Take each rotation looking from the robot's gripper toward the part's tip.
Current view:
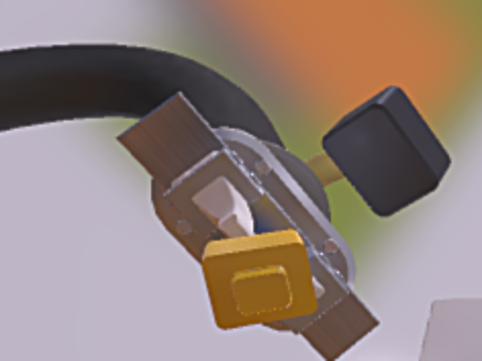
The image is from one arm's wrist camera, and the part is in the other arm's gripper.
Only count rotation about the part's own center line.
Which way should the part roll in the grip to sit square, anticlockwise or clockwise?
Clockwise
